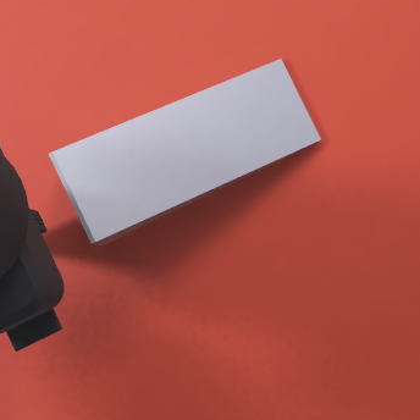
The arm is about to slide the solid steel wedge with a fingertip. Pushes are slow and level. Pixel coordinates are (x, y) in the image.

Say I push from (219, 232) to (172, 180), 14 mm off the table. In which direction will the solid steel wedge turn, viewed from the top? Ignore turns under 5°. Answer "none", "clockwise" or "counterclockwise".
none
